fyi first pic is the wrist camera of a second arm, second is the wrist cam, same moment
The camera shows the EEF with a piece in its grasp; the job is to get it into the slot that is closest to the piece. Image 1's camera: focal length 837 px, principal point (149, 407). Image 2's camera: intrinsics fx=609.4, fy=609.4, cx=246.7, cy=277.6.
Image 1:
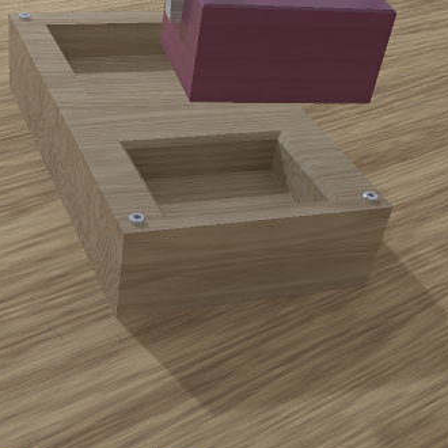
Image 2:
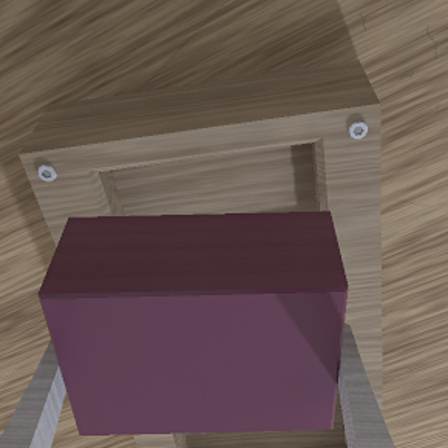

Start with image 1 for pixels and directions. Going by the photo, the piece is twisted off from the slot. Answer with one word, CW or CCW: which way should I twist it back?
CCW

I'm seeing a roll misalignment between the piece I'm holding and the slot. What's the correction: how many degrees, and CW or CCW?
7° CCW

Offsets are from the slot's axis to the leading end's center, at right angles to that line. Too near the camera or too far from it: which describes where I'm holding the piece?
Too near the camera.

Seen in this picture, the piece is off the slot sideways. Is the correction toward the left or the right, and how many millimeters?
Toward the left, 4.6 mm
